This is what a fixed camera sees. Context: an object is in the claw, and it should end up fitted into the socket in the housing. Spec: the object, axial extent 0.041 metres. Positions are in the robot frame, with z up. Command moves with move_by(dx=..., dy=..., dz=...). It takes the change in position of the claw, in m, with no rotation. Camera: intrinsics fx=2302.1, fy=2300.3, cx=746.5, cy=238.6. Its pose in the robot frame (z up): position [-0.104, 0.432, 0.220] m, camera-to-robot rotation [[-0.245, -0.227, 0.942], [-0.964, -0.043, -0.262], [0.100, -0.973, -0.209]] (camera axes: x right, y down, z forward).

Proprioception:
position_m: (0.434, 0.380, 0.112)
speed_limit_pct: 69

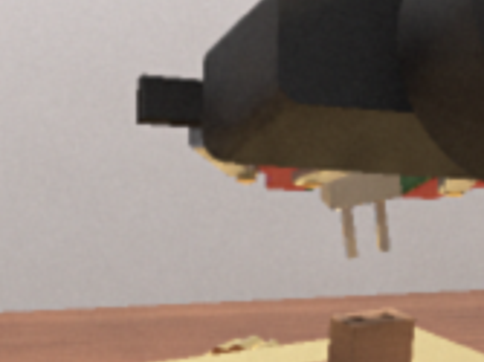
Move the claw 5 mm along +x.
move_by(dx=0.005, dy=0.000, dz=0.000)
